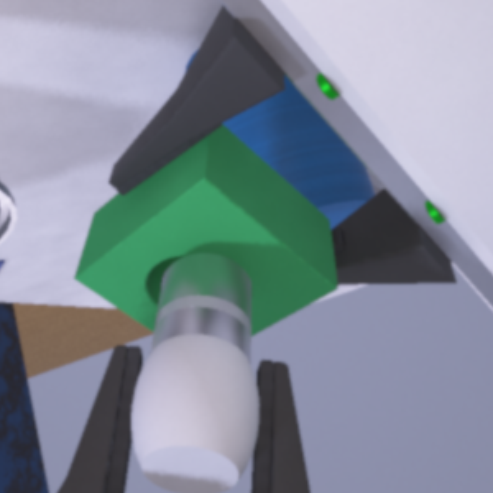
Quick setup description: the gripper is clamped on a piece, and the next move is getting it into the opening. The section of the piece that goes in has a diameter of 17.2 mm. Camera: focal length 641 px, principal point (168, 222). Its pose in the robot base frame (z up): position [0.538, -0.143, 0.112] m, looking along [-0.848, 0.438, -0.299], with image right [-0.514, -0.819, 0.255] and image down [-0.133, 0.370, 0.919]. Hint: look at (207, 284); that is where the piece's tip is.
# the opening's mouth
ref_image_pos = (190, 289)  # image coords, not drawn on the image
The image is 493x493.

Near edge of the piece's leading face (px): (210, 253)

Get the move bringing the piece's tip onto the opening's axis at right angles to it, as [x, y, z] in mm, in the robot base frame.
[-1.7, 5.6, 1.3]
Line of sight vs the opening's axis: 47 deg
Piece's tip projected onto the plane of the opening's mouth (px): (208, 273)
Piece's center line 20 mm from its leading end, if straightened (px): (199, 369)
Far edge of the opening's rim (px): (187, 318)
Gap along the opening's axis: 0.003 m

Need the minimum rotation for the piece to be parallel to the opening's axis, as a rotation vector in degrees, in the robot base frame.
[0, 0, 0]

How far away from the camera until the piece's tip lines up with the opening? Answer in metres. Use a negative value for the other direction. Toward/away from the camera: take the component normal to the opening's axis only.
0.005

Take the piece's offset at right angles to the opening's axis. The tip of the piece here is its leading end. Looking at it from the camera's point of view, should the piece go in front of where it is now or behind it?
behind

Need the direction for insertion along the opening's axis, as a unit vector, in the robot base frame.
[-0.61, 0.00, -0.80]
